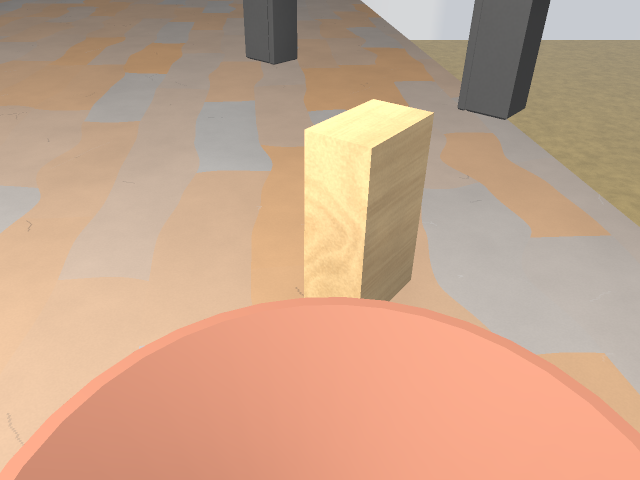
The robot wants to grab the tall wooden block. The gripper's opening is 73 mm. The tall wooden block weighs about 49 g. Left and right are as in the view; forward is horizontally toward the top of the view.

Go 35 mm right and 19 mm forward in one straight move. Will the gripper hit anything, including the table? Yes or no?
No
